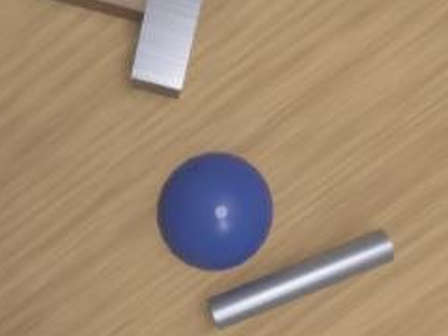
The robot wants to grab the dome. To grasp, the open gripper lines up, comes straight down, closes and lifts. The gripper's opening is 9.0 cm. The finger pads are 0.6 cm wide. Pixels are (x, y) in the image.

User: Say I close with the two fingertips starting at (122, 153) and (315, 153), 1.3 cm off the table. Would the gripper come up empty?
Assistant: Yes
